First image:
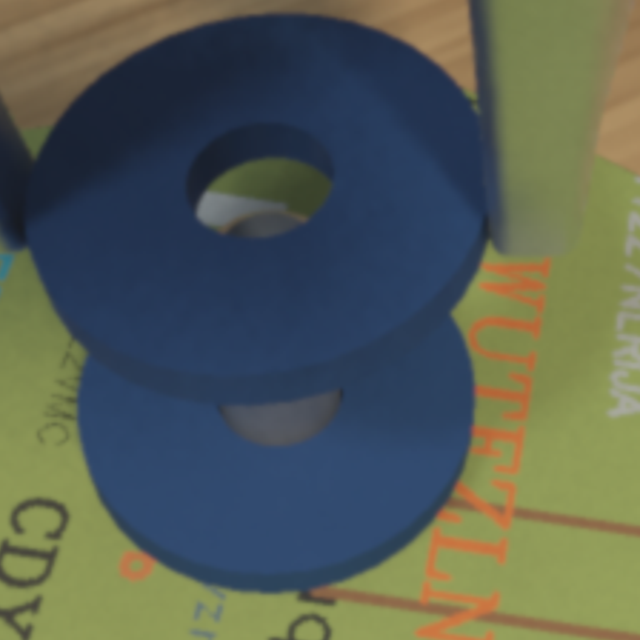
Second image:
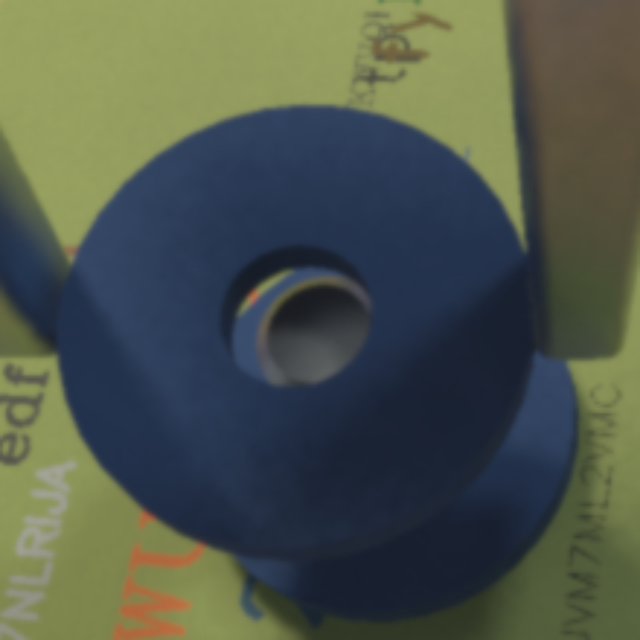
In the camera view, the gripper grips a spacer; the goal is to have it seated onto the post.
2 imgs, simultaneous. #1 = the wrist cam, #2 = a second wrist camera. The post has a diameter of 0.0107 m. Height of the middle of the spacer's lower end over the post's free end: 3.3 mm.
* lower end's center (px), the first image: [268, 213]
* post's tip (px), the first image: [268, 255]
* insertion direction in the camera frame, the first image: [-0.10, 0.59, 0.80]
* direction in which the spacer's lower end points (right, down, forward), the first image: [0.00, 0.61, 0.79]
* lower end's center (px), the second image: [306, 335]
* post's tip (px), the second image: [318, 332]
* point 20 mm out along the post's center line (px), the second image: [239, 223]
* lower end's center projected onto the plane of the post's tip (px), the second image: [317, 351]
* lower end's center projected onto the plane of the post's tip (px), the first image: [270, 238]
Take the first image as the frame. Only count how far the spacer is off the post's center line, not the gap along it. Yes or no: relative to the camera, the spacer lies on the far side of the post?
Yes
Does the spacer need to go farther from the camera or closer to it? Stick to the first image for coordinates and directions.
Closer to the camera, by 1.6 mm.
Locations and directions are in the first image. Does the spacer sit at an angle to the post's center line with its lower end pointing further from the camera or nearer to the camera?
nearer
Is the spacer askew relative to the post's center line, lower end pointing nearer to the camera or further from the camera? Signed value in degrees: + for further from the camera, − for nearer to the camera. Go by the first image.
-2
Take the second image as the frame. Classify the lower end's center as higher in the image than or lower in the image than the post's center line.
lower
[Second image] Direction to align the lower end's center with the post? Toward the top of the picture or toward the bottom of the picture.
up
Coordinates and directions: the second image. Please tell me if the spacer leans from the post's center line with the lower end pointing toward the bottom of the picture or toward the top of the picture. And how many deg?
up, 1°
